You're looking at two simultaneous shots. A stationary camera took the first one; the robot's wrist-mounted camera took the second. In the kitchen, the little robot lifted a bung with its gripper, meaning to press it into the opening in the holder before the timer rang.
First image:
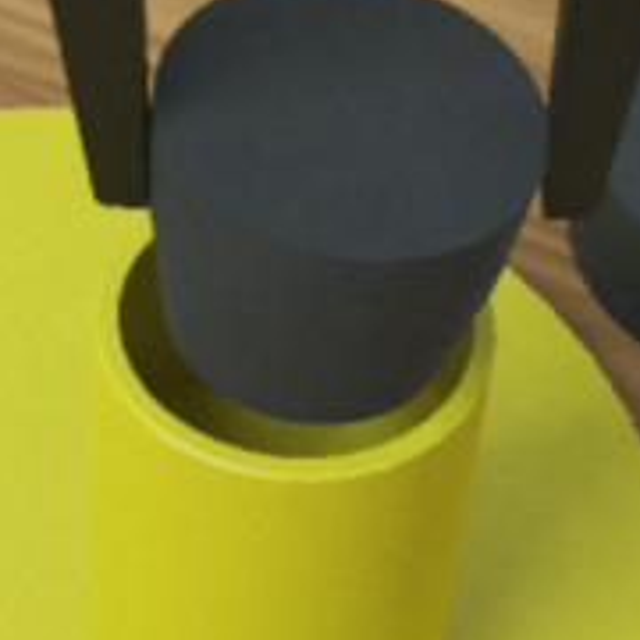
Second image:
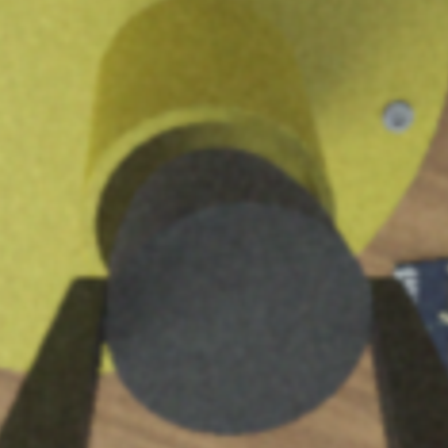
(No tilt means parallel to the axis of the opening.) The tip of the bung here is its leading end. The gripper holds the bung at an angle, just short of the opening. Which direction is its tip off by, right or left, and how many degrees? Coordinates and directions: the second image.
Left, 4 degrees
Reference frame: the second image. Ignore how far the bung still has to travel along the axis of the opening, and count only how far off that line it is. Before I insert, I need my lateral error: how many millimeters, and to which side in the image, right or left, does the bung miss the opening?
1.0 mm, right
